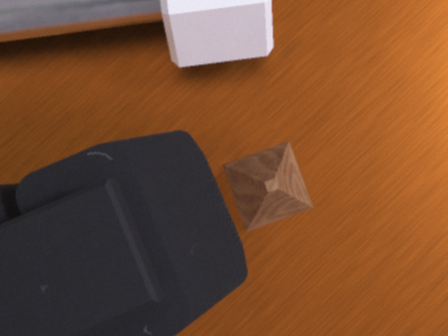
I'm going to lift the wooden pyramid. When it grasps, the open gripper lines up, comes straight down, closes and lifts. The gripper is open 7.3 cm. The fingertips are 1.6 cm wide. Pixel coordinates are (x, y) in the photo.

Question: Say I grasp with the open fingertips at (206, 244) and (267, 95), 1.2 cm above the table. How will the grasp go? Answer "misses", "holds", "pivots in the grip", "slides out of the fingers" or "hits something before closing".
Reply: slides out of the fingers
